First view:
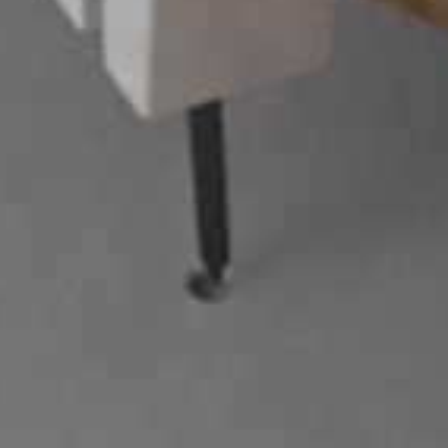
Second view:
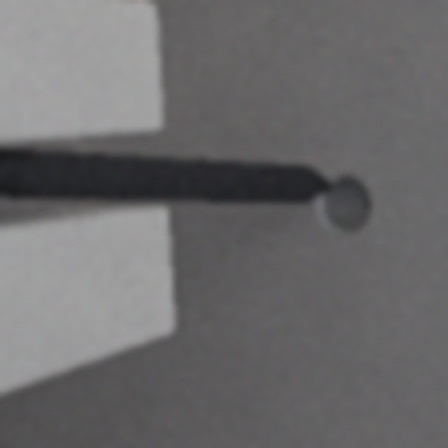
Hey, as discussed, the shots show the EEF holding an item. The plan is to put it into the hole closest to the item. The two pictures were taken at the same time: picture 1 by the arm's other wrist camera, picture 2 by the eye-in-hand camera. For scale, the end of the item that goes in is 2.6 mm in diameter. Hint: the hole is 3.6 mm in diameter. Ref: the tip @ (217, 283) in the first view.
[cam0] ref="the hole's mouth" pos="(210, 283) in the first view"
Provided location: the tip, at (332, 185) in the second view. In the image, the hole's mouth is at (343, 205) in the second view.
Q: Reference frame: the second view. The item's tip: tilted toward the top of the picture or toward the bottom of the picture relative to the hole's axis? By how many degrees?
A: Down, 5 degrees
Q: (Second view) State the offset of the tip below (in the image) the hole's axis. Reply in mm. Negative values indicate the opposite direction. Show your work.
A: Tip at (332, 185), hole at (343, 205)
Gap along the axis ≈ 1.3 mm
Pushed straight in, it lands at (343, 184)
Its miss has a component of 20.6 px toward the top of the picture
Scale that way ≈ 14.83 px/mm
Offset = 20.6 / 14.83 = 1.4 mm
Answer: -1.4
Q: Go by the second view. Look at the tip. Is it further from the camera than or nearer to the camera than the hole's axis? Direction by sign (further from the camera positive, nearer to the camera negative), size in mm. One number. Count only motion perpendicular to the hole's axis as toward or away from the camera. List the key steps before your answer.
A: The second view: tip at (332, 185), hole at (343, 205)
The first view: tip at (217, 283), hole at (210, 283)
Let g be the gap along the axis, d the offset away from the second view's camera, and s the offset downward in the second view
s ≈ -1.4 mm
In the second view it looks 0.5 mm out along the axis: 0.56 g + 0.83 d + 0.01 s = 0.5
In the first view it looks 0.5 mm across the axis (right is positive): 0.84 d - 0.54 s = 0.5
Solving: g = 1.4 mm, d = -0.3 mm
Answer: -0.3
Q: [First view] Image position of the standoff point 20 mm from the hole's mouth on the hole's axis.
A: (212, 97)
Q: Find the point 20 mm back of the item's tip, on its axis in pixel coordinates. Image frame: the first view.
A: (205, 121)
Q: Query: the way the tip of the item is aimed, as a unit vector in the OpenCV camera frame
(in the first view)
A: [0.06, 0.75, 0.66]
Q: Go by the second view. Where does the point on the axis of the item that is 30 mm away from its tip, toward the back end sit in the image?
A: (43, 174)
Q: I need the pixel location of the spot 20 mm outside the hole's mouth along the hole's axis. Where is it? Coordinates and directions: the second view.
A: (138, 237)
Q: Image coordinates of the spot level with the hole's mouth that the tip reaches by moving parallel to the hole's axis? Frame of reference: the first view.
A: (217, 295)
